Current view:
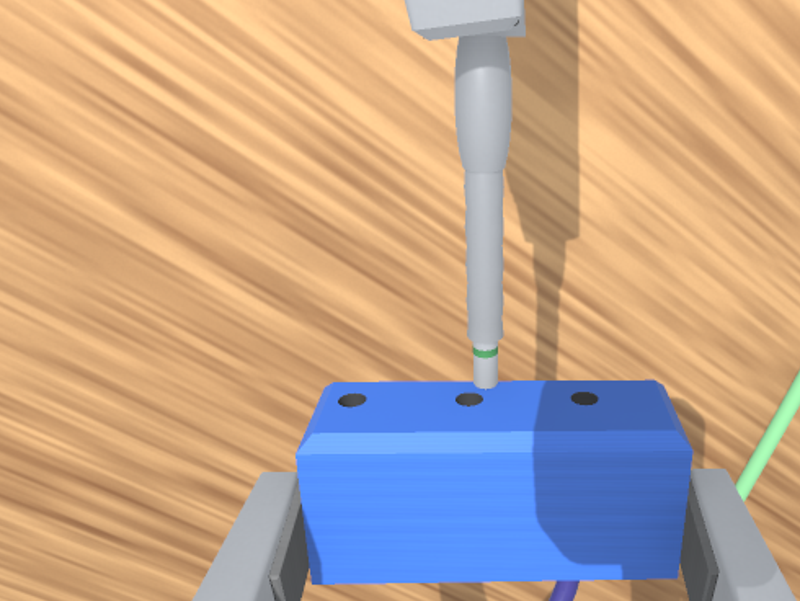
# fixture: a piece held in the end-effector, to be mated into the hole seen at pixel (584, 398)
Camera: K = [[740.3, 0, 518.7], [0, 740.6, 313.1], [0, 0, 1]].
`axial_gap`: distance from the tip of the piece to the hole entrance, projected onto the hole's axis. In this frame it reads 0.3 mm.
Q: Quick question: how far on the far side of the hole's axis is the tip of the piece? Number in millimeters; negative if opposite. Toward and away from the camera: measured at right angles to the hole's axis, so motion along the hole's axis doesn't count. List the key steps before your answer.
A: Tip at (485, 383), hole at (584, 398)
Gap along the axis ≈ 0.3 mm
Pushed straight in, it lands at (485, 384)
Its miss has a component of 11.8 px farther from the camera
Scale that way ≈ 2.73 px/mm
Offset = 11.8 / 2.73 = 4.3 mm
Answer: 4.3
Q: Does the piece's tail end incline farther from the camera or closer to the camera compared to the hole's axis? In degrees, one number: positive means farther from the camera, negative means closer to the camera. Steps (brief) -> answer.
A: Tip at (485, 383)
50 mm back along its center line: (483, 98)
If it were straight, that would be at (483, 96)
The difference has a component of 2.5 px closer to the camera
At about 0.92 px/mm, that's 2.5 / 0.92 = 2.7 mm
Its tail end leans asin(2.7 / 50) = 3° that way, so its tip points farther from the camera
Answer: -3
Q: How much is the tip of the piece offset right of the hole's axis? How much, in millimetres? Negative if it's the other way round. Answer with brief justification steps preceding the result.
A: Tip at (485, 383), hole at (584, 398)
Gap along the axis ≈ 0.3 mm
Pushed straight in, it lands at (485, 384)
Its miss has a component of 99.1 px left
Scale that way ≈ 5.63 px/mm
Offset = 99.1 / 5.63 = 17.6 mm
Answer: -17.6
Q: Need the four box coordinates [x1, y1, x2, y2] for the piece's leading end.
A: [473, 376, 497, 389]
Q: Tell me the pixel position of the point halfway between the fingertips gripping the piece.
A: (471, 27)
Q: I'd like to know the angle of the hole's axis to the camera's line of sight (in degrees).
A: 61°
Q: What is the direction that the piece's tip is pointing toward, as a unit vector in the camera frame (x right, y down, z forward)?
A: [-0.01, 0.90, 0.44]
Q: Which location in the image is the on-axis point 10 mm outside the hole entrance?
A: (587, 346)
